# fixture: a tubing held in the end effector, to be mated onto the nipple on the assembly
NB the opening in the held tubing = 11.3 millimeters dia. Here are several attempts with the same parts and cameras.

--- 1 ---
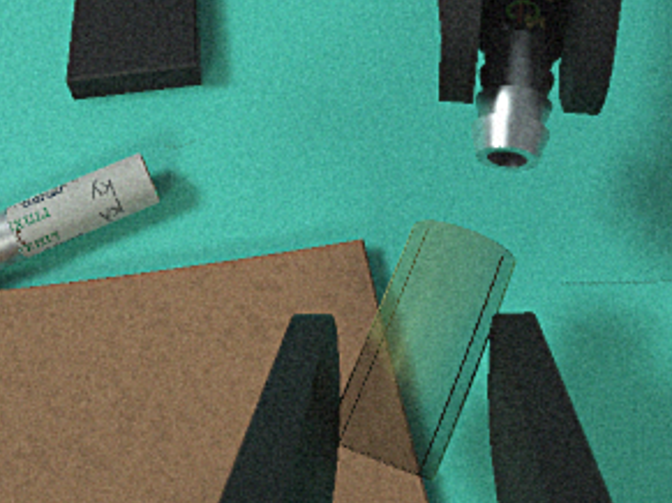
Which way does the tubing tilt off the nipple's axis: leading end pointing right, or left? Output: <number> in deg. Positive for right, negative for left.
12
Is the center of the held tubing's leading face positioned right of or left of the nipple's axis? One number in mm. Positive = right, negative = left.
-4.2
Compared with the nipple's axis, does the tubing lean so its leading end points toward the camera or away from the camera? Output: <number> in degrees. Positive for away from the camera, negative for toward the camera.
1
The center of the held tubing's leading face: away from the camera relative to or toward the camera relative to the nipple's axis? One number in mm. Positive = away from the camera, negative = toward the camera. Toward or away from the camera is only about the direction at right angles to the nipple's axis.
7.2
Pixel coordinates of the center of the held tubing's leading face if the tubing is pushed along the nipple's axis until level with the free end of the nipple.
(474, 174)
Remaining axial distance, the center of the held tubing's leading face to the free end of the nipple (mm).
10.5 mm

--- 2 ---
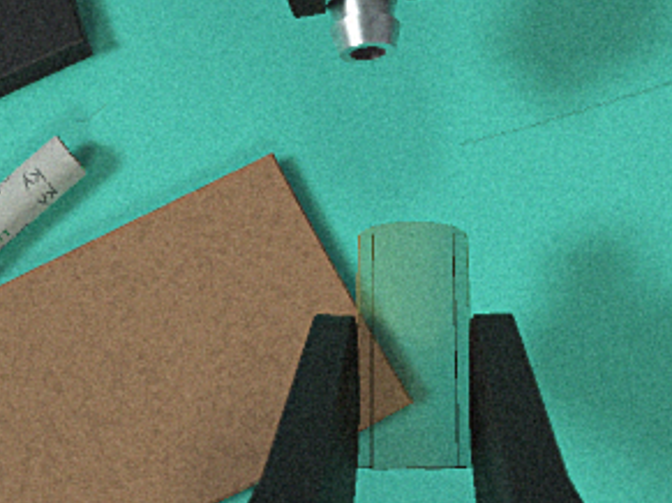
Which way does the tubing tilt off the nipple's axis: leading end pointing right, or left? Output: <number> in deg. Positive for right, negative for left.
7
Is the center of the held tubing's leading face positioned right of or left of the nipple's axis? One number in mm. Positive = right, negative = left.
3.2
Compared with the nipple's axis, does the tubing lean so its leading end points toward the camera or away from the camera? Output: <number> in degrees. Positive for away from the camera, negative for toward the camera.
9
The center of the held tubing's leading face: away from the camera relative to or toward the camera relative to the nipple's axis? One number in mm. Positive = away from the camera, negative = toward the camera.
-1.0
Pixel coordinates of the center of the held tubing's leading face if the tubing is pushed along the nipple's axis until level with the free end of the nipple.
(389, 48)
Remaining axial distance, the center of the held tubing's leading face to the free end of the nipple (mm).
28.2 mm
